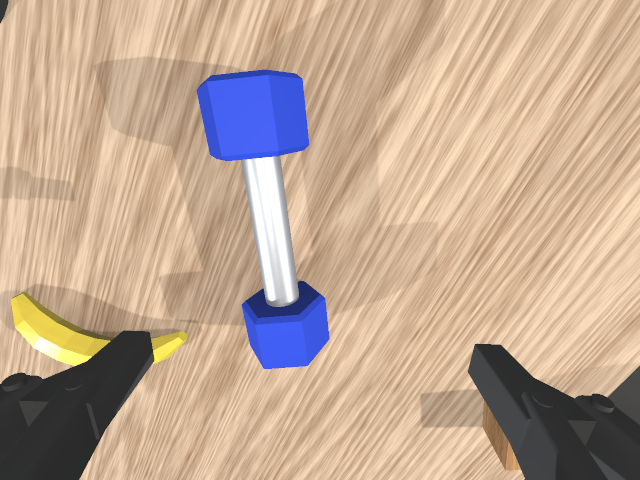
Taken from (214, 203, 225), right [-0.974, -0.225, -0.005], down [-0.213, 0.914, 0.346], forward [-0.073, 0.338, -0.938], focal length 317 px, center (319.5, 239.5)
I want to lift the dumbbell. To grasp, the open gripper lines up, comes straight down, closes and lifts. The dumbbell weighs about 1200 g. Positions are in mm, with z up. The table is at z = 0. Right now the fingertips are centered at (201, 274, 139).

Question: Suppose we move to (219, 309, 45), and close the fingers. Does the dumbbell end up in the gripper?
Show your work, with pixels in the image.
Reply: Open fingertips: (194, 287) and (359, 294)
Their height above the table: 45 mm
Way in: clear.
Between the pads: nothing. They close 7 mm short of it.
Answer: No

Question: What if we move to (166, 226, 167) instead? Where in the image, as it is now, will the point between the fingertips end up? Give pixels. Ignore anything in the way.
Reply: (520, 292)

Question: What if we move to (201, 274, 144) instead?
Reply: (312, 362)
